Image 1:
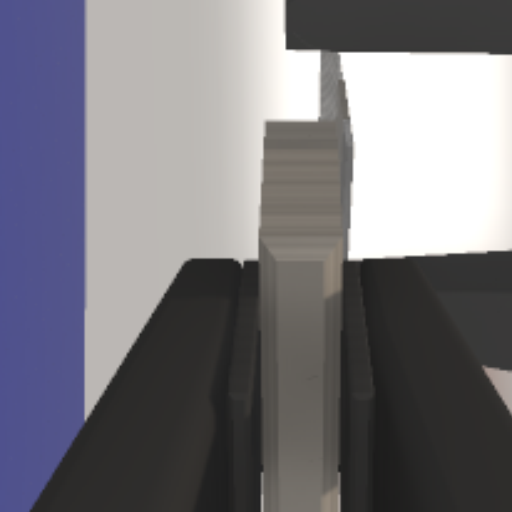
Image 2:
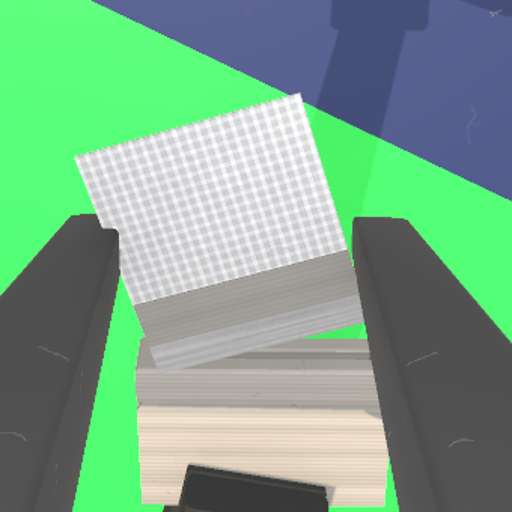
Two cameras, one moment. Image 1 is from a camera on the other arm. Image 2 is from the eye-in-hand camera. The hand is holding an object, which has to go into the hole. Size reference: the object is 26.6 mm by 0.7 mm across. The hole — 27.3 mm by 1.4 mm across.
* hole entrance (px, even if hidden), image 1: (300, 269)
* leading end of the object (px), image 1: (345, 242)
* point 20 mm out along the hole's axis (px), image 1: (300, 178)
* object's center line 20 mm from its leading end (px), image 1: (329, 114)
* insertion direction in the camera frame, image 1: [0.00, 0.52, -0.86]
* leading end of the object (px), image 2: (263, 346)
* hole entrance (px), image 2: (263, 353)
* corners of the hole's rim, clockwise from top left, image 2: (158, 348), (369, 350), (371, 358), (157, 356)
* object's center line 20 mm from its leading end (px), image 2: (213, 203)
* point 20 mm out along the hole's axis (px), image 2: (265, 218)
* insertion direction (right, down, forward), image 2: [0.01, 0.93, 0.37]
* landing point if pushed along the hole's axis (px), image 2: (262, 378)
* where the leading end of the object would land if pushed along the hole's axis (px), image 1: (347, 267)
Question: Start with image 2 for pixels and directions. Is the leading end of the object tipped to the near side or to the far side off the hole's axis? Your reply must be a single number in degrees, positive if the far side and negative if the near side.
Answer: -4
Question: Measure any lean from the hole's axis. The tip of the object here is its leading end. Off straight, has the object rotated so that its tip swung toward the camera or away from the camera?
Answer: Toward the camera
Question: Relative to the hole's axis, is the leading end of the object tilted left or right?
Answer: right
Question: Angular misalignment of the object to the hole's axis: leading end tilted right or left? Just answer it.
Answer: right
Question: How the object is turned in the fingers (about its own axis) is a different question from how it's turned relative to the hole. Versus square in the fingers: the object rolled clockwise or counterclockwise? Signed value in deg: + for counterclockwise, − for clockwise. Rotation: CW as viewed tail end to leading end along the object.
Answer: -1
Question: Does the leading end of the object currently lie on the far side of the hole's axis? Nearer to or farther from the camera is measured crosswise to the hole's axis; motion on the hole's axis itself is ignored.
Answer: no
